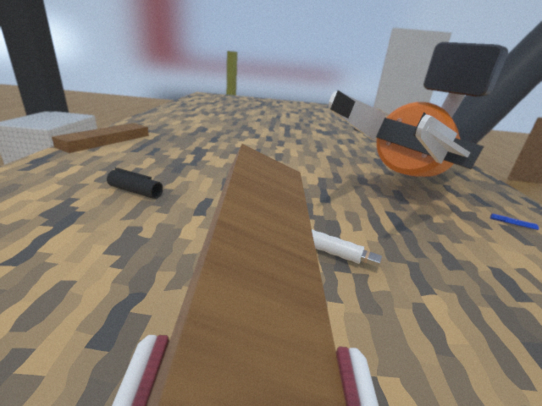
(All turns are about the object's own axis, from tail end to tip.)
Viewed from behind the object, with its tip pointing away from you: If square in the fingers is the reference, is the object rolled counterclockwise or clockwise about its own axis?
clockwise

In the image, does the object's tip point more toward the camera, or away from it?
away

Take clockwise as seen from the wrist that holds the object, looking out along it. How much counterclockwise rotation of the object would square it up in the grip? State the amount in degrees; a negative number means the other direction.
+23
